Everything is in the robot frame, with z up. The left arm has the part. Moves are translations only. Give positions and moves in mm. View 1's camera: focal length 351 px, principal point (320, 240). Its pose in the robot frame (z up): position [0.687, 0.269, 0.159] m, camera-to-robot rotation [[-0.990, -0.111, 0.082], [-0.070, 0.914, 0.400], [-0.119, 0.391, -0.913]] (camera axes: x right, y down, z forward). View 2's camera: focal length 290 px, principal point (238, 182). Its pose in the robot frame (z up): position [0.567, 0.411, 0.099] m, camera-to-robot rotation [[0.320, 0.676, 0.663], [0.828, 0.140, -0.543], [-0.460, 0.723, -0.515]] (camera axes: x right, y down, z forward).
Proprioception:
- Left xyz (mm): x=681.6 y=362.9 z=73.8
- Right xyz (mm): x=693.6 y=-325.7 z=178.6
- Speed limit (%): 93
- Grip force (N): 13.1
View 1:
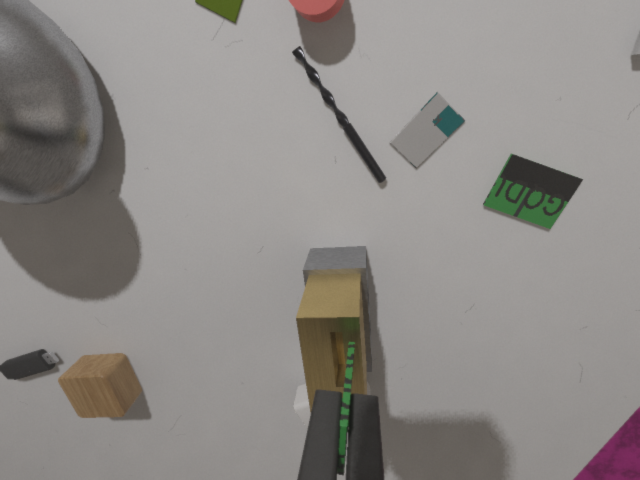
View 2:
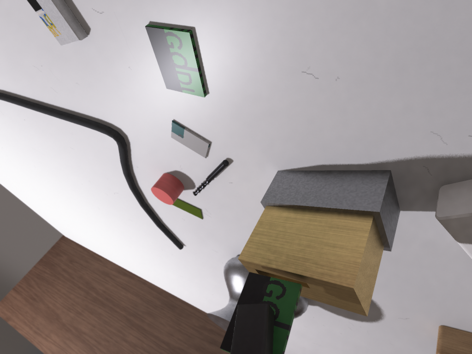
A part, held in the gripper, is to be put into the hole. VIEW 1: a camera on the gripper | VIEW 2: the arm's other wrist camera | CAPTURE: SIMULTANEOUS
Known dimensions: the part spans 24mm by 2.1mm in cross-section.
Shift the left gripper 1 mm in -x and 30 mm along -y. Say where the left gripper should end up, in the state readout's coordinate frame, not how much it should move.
x=680.6 y=332.9 z=73.8
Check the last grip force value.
13.1 N
